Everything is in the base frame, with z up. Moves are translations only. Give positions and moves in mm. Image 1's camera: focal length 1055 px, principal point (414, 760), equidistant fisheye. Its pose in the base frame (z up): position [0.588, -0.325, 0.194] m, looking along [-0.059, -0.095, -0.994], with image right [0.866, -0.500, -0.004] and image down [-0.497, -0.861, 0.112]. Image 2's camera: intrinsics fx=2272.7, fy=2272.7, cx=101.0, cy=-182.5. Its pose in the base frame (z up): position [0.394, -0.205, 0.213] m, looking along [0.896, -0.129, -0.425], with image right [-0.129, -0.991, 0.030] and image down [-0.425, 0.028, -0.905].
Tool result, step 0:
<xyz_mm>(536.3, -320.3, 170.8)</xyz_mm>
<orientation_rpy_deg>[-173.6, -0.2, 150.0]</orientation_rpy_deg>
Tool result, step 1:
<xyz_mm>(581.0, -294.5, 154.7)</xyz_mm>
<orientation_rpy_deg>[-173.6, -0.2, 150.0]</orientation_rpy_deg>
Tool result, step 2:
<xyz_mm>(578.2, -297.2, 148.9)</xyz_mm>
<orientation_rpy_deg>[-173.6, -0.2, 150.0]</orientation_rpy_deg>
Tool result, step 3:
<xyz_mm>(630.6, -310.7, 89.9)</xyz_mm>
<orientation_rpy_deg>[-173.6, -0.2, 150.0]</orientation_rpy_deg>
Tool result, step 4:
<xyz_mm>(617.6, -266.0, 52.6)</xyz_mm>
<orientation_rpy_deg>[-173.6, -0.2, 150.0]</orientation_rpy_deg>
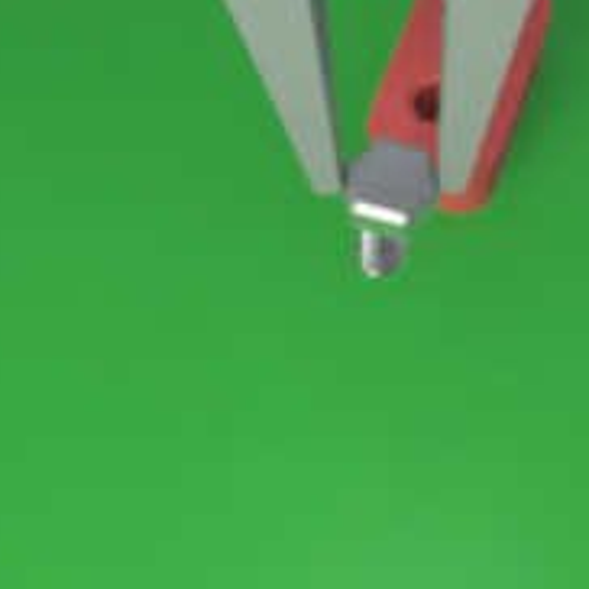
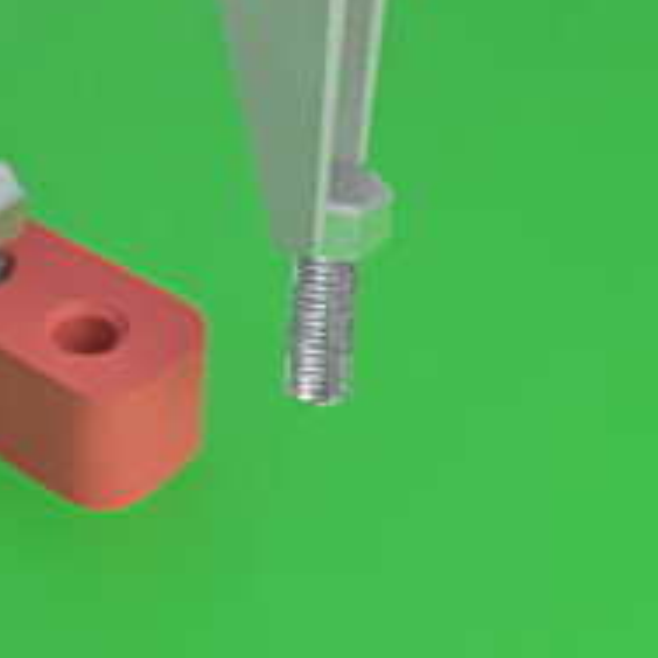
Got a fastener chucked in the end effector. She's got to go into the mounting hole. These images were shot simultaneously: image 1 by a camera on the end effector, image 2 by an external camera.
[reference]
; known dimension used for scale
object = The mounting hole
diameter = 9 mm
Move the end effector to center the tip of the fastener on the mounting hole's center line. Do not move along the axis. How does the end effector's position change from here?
(26.2, 25.5, 0.0)
